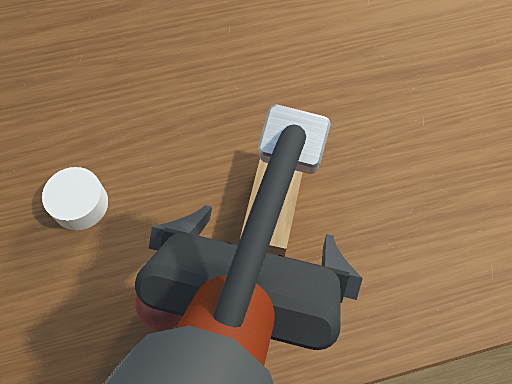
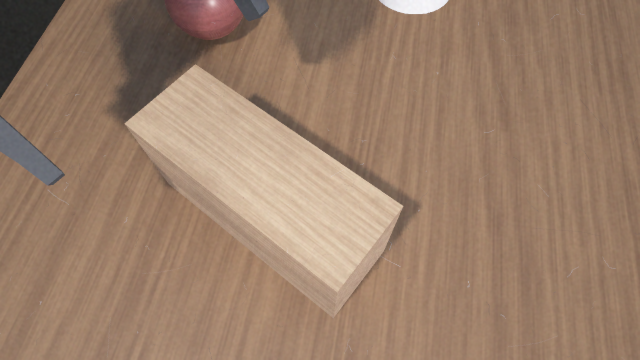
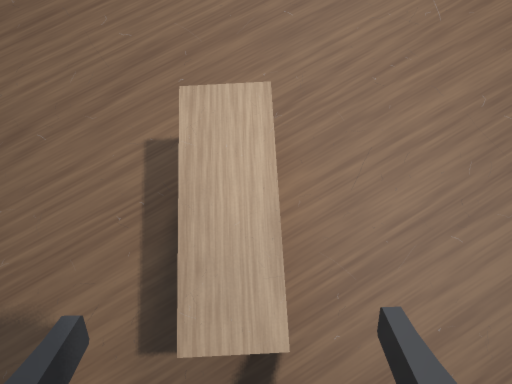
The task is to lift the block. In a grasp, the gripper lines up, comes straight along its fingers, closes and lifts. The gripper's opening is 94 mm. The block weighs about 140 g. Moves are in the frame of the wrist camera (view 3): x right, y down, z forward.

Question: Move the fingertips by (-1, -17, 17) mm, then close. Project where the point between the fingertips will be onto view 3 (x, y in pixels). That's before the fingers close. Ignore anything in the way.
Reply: (232, 260)

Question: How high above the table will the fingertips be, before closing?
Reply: 54 mm

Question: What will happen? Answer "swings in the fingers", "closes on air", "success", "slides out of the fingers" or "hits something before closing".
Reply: success

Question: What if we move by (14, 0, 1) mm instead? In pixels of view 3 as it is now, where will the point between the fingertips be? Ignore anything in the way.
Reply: (276, 322)

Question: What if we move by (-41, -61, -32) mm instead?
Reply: (47, 113)
